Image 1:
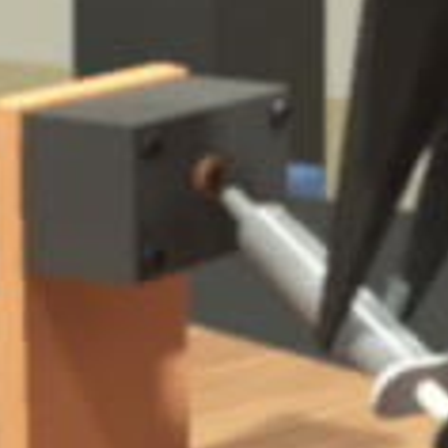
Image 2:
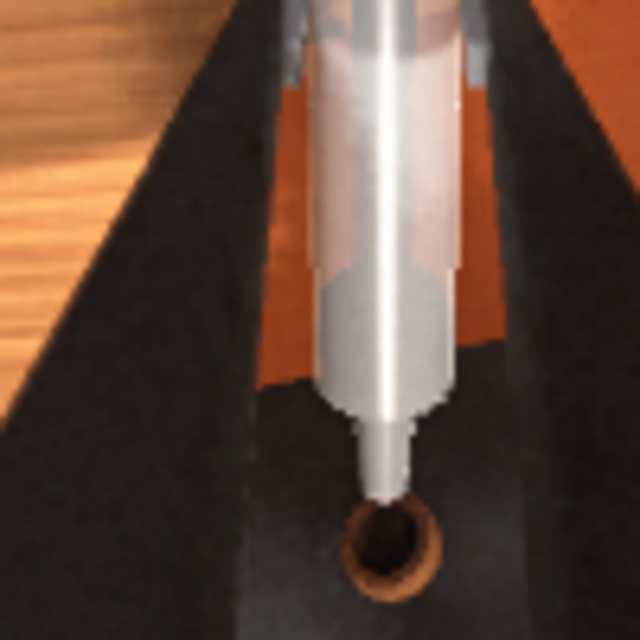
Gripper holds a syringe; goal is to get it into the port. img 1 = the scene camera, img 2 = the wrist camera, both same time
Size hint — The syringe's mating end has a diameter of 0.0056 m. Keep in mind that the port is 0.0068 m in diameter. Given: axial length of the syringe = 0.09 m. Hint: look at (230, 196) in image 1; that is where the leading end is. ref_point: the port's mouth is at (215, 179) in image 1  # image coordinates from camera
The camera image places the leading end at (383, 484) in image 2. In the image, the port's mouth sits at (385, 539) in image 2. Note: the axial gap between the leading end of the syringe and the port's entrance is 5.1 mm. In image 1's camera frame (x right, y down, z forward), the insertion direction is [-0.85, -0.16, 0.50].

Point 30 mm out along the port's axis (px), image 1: (327, 194)
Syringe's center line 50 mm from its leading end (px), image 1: (355, 322)
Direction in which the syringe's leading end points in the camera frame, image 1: [-0.57, -0.60, 0.56]
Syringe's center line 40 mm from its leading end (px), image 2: (383, 122)
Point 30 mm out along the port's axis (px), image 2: (271, 409)
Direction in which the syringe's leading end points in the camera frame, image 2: [0.00, 0.91, 0.41]
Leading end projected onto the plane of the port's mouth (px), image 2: (400, 504)
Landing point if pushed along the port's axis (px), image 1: (211, 194)

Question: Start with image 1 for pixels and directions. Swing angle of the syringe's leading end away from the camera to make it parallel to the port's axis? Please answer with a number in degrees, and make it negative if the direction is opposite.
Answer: -13

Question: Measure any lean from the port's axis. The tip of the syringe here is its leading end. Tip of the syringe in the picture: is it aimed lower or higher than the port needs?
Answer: higher

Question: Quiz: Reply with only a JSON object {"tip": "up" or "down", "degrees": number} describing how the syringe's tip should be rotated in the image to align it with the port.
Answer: {"tip": "down", "degrees": 28}

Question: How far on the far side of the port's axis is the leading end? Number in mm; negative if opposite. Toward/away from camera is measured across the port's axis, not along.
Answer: -1

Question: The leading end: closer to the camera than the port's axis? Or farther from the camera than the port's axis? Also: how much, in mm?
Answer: Closer, 1 mm
